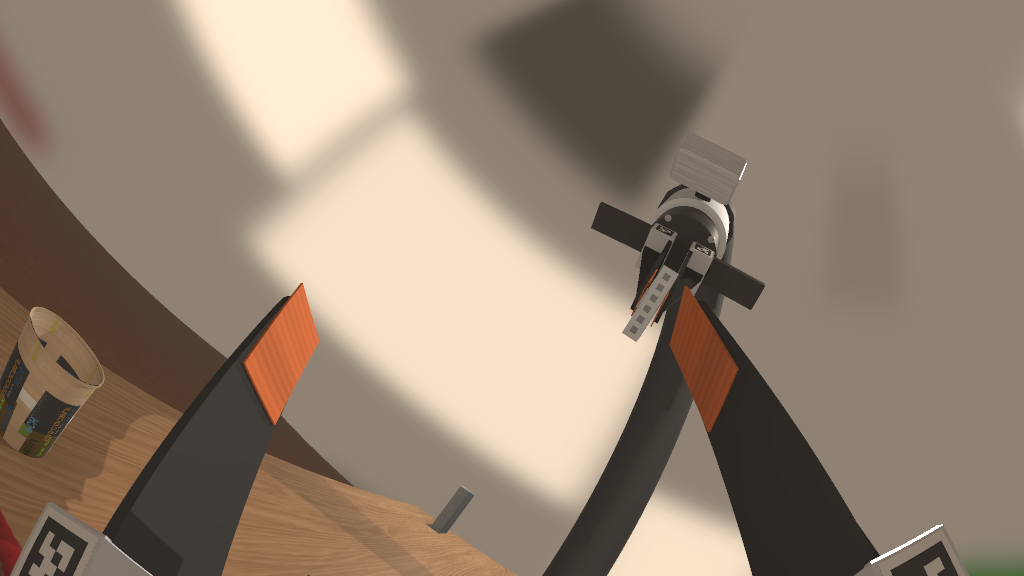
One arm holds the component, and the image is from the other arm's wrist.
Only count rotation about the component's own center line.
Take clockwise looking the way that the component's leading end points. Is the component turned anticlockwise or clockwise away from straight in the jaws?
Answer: Anticlockwise

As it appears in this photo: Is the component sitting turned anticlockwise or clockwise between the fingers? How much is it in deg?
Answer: 5° clockwise
